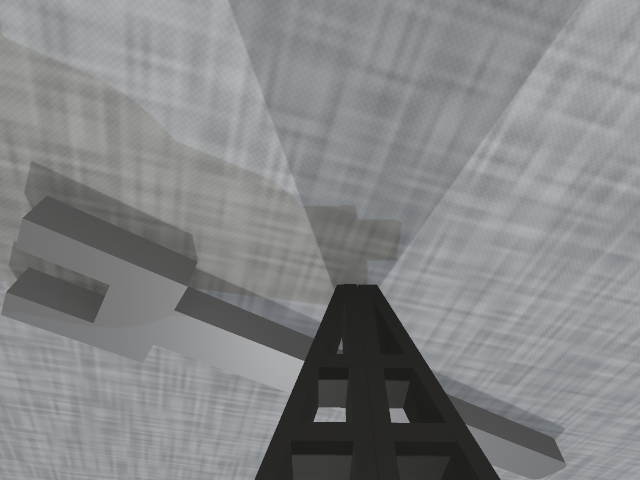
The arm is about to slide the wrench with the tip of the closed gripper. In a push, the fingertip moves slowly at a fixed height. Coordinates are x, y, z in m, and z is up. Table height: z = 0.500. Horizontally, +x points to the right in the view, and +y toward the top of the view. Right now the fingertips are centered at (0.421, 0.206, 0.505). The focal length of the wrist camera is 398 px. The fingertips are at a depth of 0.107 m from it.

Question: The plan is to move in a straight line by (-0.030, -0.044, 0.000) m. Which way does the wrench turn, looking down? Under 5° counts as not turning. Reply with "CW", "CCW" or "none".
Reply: CCW

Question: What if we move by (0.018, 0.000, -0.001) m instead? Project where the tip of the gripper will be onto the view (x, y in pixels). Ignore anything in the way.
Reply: (420, 301)

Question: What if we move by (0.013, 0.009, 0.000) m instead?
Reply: (409, 278)
